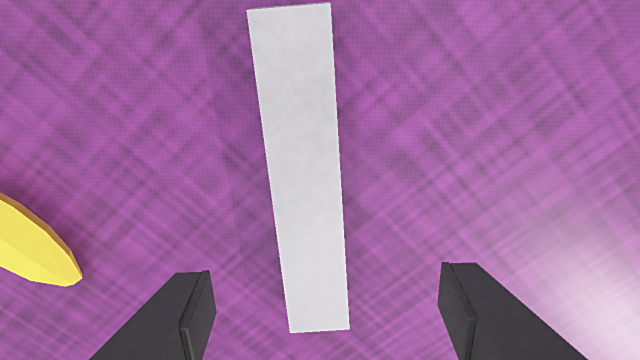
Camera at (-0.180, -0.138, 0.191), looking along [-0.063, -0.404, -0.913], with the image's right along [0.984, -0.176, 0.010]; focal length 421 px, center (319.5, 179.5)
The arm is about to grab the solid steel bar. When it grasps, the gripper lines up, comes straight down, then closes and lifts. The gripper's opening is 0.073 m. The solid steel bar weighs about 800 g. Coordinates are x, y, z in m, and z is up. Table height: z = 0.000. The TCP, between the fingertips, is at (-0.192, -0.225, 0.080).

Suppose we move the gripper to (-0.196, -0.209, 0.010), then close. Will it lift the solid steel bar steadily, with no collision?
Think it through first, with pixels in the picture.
Open fingertips: (228, 165) and (387, 159)
Their height above the table: 0.010 m
Way in: clear.
The fingers overlap it by 0.011 m from their tips.
Width at the pads: 0.031 m
Once gripped, the pads press on it head-on.
Weight: about 800 g
Center of mass: (307, 186), 0.012 m horizontally from the middle of where it's gripped
The pads can hold that.
Answer: Yes

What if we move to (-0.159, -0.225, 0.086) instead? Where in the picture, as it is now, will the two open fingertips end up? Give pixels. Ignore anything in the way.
(313, 288) and (551, 279)

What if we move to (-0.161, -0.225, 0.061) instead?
(310, 243) and (512, 235)

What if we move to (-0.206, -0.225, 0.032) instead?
(206, 223) and (376, 217)

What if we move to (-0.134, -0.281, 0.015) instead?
(383, 277) and (526, 272)

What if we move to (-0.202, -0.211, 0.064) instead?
(184, 233) and (394, 226)

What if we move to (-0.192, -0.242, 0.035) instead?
(246, 254) and (413, 248)

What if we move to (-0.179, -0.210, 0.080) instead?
(242, 245) and (479, 236)
